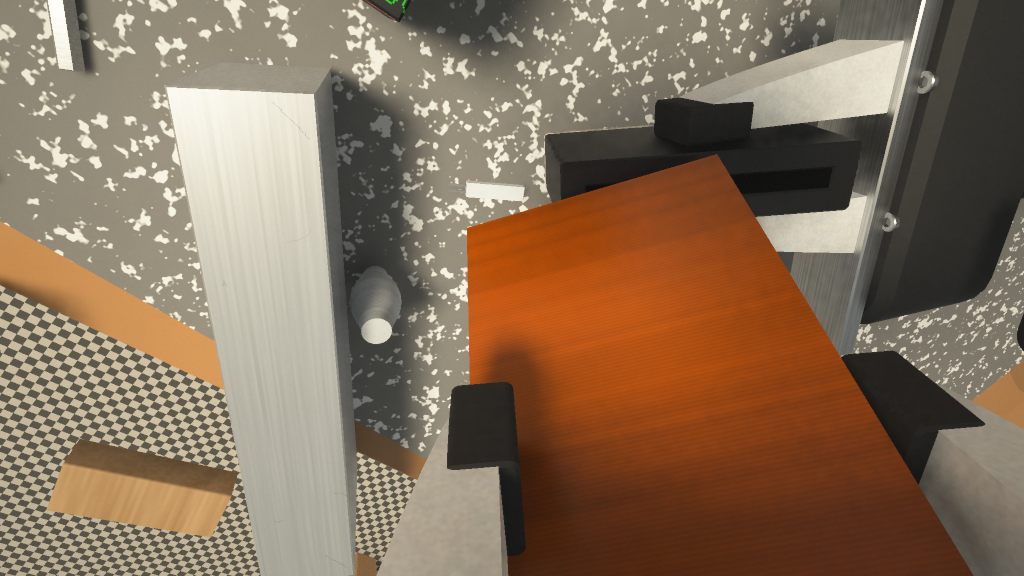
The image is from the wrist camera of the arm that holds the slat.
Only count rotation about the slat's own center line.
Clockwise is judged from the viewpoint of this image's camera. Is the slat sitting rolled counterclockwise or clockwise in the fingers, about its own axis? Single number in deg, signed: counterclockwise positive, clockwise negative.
15.1

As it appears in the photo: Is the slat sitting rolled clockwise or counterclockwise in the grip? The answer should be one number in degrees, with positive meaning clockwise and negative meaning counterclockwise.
-15.1

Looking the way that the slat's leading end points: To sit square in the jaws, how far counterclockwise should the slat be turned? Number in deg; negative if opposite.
-15.1

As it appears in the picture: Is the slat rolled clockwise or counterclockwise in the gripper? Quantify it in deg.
15.1° counterclockwise
